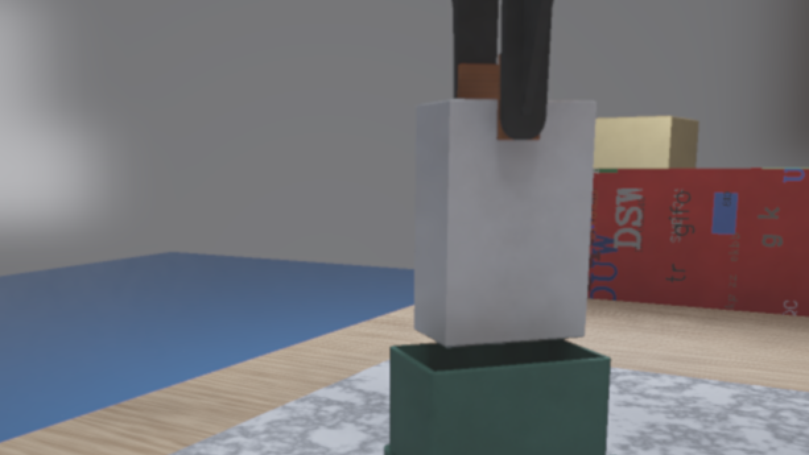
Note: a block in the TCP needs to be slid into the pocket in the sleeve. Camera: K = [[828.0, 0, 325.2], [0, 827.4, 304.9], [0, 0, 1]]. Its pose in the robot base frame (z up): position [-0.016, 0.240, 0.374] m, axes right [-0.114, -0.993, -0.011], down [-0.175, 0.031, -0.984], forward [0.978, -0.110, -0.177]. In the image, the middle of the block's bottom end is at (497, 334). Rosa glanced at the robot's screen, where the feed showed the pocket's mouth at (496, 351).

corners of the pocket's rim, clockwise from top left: (393, 346), (548, 334), (606, 357), (434, 371)
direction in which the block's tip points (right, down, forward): [0.01, 0.98, 0.18]
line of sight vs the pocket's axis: 76.8°
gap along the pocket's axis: 2 mm
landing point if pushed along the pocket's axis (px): (497, 340)
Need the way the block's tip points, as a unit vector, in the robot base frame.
[0.00, 0.00, -1.00]
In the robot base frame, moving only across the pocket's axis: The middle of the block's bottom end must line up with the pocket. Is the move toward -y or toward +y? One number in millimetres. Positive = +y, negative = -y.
6
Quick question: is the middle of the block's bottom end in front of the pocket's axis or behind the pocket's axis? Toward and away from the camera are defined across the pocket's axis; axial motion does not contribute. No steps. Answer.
behind
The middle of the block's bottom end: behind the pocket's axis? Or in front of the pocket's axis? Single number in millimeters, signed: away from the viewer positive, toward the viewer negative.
19
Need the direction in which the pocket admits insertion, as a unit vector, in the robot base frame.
[0.00, 0.00, -1.00]
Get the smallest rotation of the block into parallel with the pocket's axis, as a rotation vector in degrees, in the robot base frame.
[0, 0, 0]
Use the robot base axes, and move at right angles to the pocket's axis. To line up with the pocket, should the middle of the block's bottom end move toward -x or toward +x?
-x
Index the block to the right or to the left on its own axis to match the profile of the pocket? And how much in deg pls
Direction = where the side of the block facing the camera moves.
0.0°
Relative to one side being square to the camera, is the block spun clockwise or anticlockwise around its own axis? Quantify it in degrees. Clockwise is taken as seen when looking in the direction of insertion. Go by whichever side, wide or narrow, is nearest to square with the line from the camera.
anticlockwise, 27.1°
